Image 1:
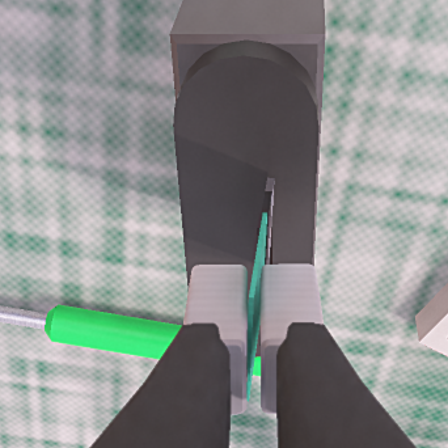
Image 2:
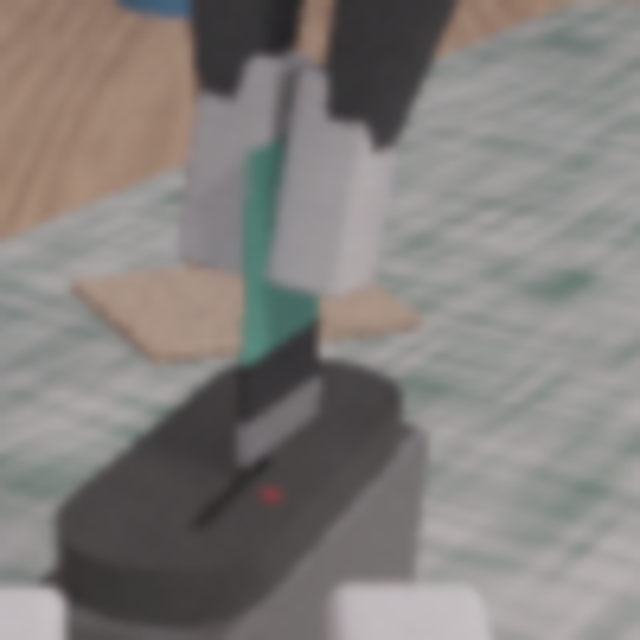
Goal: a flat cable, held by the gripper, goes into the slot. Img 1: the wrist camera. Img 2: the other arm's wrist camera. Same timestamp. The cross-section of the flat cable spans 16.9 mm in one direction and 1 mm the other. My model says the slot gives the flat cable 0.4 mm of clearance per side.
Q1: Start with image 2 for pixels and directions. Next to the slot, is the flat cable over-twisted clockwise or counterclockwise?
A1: clockwise
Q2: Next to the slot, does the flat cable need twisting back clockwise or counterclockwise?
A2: counterclockwise
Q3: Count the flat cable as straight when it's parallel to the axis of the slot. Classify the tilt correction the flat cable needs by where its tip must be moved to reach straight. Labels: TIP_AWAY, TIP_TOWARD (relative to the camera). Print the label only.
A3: TIP_AWAY
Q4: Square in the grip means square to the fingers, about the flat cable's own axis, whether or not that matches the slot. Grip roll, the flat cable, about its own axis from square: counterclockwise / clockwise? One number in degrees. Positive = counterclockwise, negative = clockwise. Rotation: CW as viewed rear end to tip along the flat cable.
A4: -3
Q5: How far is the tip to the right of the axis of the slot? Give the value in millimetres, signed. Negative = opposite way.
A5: 4.3
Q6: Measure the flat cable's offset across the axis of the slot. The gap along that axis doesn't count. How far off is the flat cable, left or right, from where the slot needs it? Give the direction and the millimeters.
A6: 4.3 mm right
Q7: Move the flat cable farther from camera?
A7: No
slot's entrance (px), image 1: [265, 274]
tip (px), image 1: [268, 227]
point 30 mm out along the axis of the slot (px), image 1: [254, 411]
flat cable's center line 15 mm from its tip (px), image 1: [259, 284]
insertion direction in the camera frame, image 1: [0.07, -0.65, 0.75]
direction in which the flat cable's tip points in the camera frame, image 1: [0.11, -0.62, 0.78]
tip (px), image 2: [277, 438]
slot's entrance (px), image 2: [230, 489]
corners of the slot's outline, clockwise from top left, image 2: [183, 524], [257, 453], [275, 457], [201, 528]
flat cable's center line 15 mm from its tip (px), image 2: [283, 287]
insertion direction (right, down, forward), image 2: [-0.02, 0.85, 0.52]
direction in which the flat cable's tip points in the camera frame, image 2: [-0.01, 0.88, 0.47]
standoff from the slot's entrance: 1.4 mm
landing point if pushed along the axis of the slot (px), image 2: [277, 451]
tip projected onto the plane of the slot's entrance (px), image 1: [268, 222]
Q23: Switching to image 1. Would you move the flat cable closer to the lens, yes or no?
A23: No
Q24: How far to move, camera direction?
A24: 10.3 mm away from the camera.
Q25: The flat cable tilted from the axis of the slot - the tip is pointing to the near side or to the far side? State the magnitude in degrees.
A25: far side, 2°
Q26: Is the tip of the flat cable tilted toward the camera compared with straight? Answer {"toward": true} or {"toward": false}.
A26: {"toward": false}
